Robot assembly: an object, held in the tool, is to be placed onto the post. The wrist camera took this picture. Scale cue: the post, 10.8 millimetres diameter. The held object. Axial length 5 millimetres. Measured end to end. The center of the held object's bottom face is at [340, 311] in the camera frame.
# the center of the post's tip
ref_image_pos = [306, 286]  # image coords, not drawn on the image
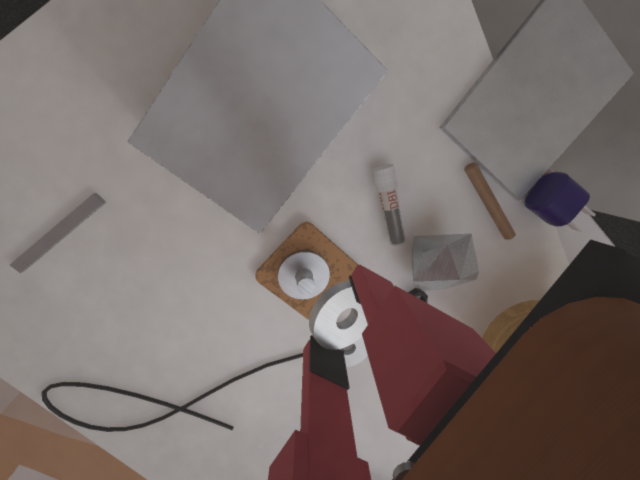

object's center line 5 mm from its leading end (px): [346, 318]
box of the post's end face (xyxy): [297, 278, 315, 294]
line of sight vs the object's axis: 48°
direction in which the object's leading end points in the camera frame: [-0.45, -0.37, 0.81]
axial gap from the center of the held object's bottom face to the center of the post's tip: 42.6 mm
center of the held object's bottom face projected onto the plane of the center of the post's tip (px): [326, 272]
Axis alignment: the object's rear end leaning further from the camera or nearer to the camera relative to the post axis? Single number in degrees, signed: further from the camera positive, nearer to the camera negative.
10
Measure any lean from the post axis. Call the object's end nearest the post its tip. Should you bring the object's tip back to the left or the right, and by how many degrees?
The right, 17°
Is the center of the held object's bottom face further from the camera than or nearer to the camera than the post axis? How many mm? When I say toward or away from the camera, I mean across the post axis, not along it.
5.5 mm nearer
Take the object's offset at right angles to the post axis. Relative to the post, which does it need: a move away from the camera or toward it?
away
